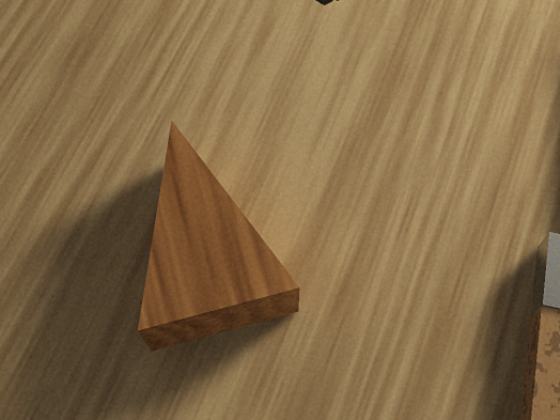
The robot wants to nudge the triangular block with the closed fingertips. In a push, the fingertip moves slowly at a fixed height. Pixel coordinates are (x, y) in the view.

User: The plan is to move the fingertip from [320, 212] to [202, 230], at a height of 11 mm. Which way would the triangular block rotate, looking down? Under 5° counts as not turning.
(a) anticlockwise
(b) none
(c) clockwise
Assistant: a
